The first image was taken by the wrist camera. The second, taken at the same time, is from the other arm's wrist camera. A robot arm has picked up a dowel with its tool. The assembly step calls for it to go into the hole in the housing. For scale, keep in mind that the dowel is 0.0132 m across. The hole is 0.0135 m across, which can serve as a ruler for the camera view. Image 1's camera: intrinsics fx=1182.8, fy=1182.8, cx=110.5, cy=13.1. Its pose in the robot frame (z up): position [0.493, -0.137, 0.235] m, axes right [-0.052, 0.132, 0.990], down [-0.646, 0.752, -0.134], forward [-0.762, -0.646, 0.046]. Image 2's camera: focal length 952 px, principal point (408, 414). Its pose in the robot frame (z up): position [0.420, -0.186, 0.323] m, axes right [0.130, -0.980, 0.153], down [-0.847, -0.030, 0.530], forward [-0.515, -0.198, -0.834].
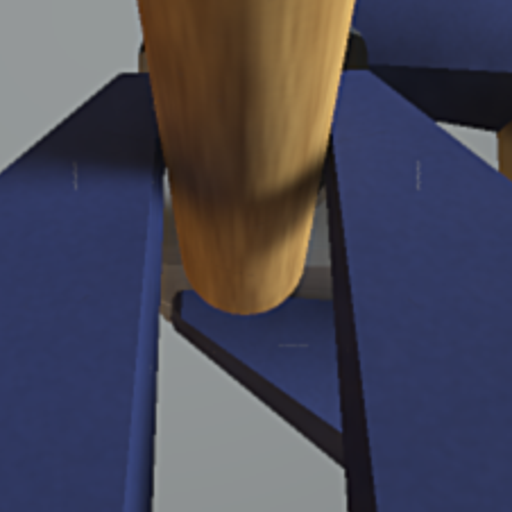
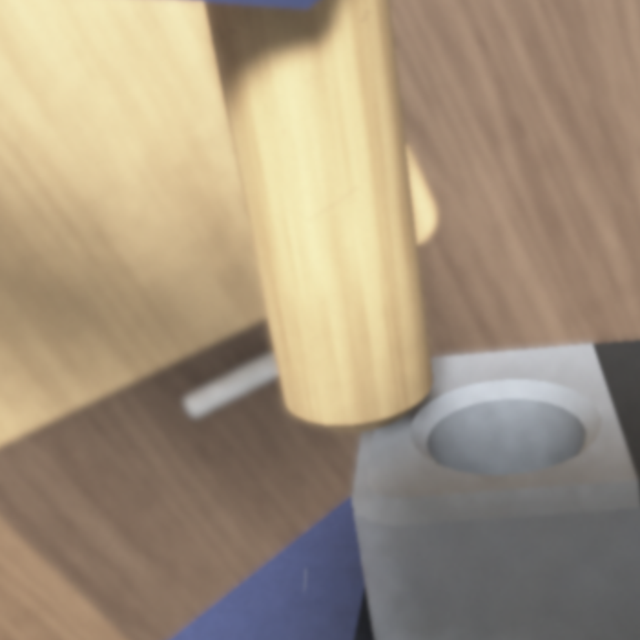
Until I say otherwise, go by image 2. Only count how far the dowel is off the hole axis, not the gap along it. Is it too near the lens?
No
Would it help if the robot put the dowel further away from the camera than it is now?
No
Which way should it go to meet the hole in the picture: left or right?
Right
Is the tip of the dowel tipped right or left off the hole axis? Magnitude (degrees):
0°
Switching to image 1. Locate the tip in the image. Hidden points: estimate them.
(242, 257)
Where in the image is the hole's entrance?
(272, 152)
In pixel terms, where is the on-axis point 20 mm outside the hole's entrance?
(275, 83)
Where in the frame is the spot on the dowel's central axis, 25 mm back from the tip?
(243, 186)
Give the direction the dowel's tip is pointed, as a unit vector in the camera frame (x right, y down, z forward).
[0.10, 0.44, 0.89]
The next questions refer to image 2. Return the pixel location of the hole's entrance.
(504, 423)
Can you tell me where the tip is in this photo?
(361, 405)
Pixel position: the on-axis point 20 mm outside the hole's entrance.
(488, 188)
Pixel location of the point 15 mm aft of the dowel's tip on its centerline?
(335, 242)
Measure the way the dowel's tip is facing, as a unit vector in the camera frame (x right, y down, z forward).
[0.11, 0.87, 0.48]
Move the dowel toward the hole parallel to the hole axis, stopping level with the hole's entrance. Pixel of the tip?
(362, 415)
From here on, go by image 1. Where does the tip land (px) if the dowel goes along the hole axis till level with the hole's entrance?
(242, 259)
